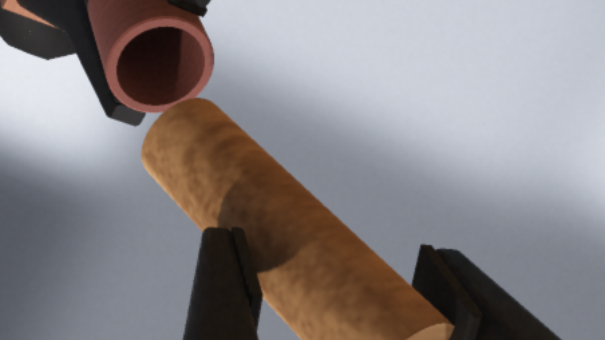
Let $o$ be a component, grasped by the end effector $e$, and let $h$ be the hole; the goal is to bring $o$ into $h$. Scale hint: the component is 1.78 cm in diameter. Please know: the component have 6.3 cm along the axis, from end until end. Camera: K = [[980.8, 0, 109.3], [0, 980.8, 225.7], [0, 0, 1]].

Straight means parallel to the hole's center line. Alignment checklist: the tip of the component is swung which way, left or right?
left
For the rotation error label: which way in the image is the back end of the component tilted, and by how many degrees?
Right, 18°
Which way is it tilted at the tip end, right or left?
left
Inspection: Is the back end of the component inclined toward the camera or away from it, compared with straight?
The back end is inclined 10° away from the camera.
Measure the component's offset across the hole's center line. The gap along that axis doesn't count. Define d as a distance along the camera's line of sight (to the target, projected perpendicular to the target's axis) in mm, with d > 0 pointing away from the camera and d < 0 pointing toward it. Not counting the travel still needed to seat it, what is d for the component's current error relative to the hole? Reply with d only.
2.2
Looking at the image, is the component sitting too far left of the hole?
Yes
